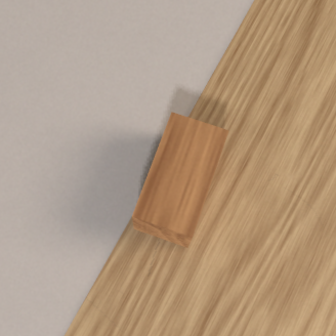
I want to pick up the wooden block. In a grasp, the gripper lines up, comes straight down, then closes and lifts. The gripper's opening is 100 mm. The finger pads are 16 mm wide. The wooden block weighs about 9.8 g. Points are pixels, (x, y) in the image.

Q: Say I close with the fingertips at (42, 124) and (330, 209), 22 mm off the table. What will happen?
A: The fingers miss it, and close on air.
